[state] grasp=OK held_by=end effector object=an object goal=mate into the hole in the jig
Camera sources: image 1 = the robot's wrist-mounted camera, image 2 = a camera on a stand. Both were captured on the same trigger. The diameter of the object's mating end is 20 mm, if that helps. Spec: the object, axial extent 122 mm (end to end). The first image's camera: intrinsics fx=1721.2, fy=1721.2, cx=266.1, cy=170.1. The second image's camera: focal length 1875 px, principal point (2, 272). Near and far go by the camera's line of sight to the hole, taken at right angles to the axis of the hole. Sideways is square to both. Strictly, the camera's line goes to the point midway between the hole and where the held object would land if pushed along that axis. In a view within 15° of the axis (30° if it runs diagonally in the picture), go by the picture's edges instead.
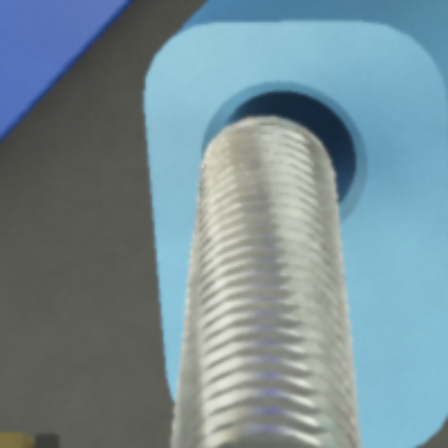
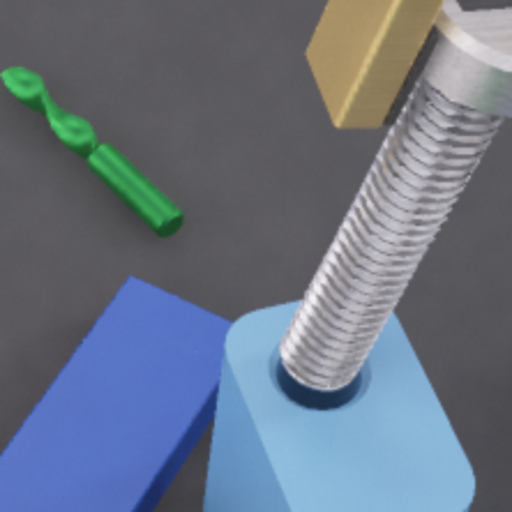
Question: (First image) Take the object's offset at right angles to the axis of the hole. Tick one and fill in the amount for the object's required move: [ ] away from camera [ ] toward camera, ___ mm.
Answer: Toward camera, 1.1 mm

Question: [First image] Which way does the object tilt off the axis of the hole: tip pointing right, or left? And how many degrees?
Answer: Left, 10.9 degrees
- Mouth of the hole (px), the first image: (283, 162)
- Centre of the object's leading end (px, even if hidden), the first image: (266, 177)
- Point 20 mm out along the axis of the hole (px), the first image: (256, 209)
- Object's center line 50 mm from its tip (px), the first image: (266, 331)
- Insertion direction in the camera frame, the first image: [0.20, -0.33, 0.92]
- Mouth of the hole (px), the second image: (319, 370)
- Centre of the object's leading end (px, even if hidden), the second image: (317, 359)
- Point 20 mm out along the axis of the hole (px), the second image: (329, 321)
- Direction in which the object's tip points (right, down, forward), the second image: [-0.19, 0.61, 0.77]
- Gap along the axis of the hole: 5.5 mm
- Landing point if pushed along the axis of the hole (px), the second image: (314, 372)
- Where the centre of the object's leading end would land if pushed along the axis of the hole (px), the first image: (273, 164)

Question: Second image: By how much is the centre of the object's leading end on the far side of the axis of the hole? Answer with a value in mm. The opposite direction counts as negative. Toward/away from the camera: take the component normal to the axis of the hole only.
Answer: -1.1

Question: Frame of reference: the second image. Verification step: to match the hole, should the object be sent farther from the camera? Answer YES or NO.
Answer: YES
